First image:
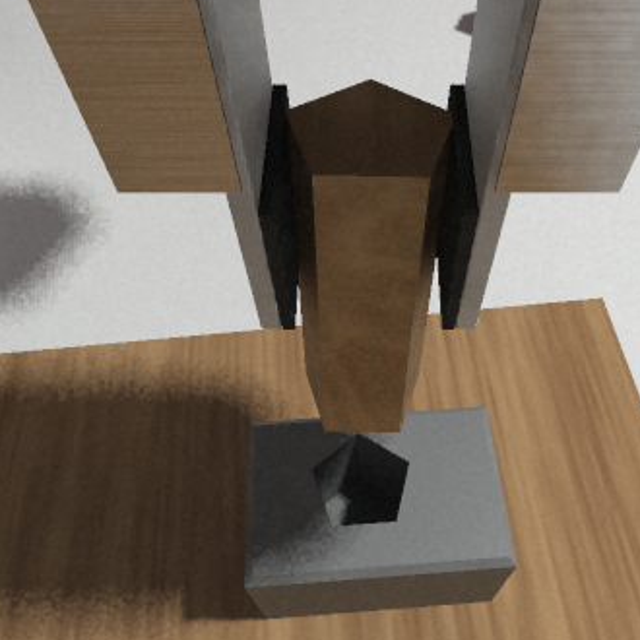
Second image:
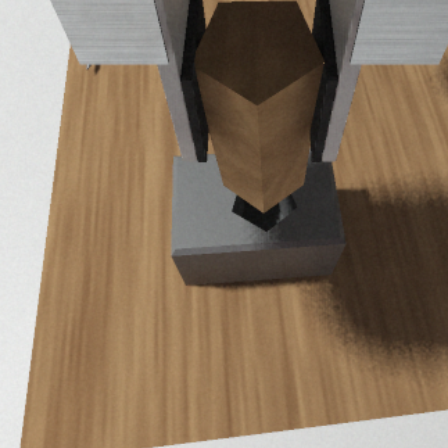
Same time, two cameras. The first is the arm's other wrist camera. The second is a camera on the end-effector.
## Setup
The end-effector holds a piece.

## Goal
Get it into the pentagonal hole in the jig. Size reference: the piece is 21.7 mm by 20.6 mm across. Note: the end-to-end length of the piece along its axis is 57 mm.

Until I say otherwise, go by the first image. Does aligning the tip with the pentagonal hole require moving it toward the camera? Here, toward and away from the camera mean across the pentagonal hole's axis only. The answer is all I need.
Yes
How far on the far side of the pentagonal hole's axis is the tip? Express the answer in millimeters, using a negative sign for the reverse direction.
6
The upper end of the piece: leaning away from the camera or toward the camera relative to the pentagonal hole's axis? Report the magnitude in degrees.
Away, 6.0°
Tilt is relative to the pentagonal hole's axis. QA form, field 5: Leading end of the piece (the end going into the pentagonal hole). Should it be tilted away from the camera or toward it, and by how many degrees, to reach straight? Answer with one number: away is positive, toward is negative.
6.0°
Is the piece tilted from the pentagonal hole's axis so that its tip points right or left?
Left
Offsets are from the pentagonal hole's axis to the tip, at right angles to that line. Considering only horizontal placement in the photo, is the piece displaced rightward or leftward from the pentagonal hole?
It's displaced rightward.
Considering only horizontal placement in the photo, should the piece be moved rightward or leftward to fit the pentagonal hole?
It should be moved leftward.
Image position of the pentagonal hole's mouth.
(361, 481)
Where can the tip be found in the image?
(362, 388)
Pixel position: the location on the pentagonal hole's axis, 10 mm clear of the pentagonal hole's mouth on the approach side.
(361, 464)
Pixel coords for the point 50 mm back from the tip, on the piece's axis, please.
(369, 175)
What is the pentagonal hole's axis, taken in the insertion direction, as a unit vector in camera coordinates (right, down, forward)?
[0.00, 0.56, 0.83]
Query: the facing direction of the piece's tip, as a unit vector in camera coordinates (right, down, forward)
[-0.03, 0.65, 0.76]
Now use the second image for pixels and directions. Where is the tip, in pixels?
(263, 173)
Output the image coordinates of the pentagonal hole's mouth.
(263, 199)
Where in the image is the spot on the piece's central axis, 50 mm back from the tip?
(258, 69)
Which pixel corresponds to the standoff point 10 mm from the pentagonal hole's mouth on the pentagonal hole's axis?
(264, 186)
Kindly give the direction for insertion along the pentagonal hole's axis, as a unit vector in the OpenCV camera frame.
[0.00, 0.51, 0.86]
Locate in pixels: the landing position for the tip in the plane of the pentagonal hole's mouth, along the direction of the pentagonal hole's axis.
(262, 217)
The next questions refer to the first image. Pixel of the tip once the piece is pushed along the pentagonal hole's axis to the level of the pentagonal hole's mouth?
(363, 453)
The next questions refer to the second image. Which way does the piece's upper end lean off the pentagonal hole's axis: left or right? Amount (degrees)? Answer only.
Left, 1.5°
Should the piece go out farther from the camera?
Yes
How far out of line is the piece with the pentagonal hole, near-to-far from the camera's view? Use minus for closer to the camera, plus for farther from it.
-6 mm
